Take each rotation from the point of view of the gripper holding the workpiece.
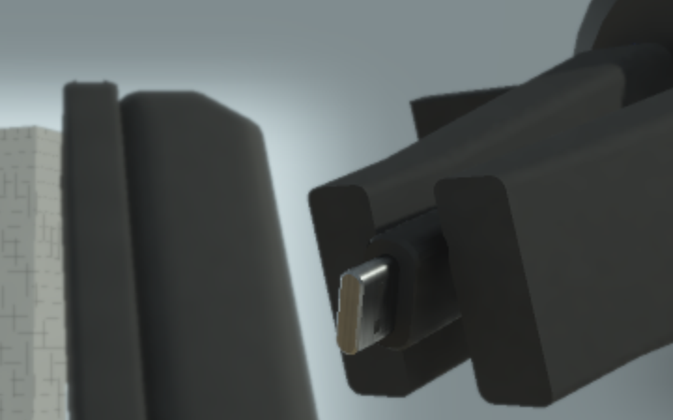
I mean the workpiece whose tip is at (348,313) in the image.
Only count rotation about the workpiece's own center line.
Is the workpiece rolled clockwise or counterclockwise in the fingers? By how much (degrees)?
19° counterclockwise
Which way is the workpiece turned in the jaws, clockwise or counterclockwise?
counterclockwise
